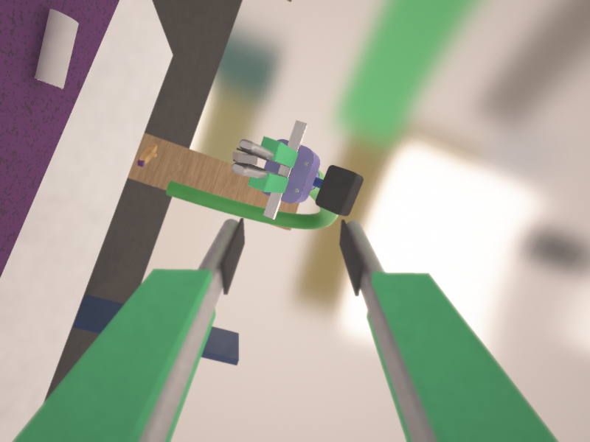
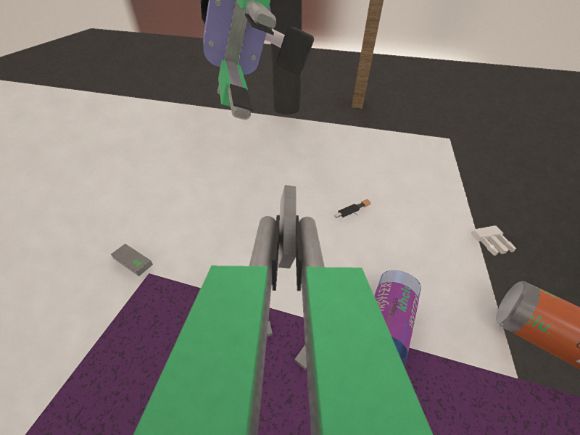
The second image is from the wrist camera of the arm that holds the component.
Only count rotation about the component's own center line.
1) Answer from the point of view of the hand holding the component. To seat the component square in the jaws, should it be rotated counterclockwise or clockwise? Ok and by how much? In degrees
Counterclockwise, 11°

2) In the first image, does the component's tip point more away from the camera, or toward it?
Toward
